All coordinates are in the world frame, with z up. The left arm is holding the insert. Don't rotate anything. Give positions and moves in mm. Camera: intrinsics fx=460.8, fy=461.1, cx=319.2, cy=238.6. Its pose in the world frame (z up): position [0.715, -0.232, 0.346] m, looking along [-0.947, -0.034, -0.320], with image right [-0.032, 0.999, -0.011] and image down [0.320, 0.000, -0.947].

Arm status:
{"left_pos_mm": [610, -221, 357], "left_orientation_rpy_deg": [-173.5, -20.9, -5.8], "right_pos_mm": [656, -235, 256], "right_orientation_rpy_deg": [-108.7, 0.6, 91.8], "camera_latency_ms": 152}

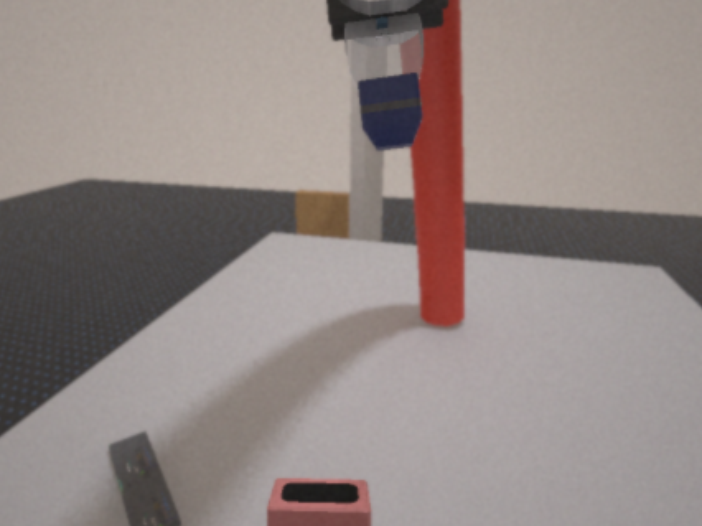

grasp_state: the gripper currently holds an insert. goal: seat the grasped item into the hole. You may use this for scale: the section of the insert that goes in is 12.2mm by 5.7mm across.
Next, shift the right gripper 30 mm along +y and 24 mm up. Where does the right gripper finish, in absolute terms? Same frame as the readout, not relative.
[656, -205, 280]
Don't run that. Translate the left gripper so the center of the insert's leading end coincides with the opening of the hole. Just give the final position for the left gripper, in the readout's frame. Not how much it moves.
[641, -236, 299]
